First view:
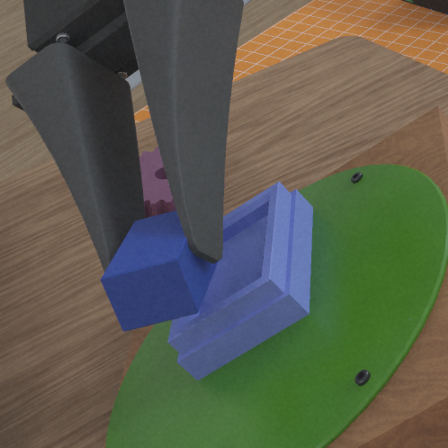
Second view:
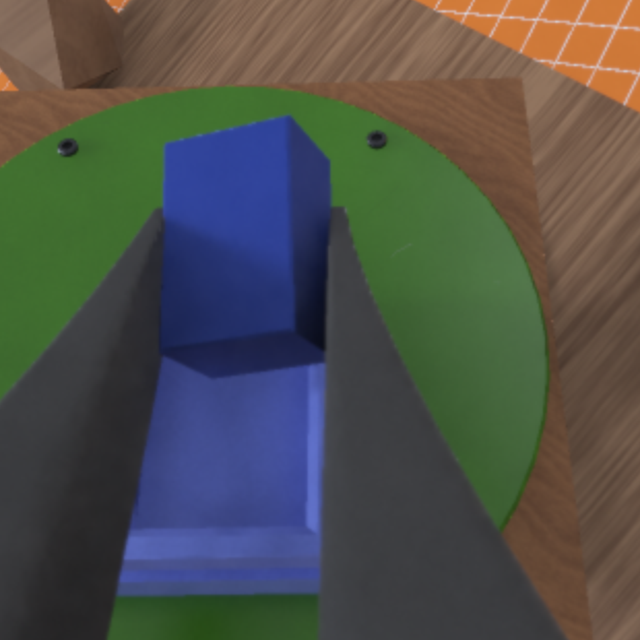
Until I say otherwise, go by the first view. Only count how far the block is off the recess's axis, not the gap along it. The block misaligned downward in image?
Yes
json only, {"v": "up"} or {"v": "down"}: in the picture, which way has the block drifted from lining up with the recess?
{"v": "down"}
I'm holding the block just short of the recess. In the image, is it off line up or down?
down
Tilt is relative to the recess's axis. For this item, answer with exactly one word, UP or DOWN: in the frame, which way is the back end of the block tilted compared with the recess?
UP
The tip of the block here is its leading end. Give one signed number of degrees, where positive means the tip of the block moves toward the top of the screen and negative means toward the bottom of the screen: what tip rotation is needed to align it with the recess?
21
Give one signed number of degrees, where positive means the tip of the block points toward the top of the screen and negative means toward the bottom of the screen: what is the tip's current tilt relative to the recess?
-21
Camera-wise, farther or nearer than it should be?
Nearer
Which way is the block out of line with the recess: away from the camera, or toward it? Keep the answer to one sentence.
It is out of line toward the camera.
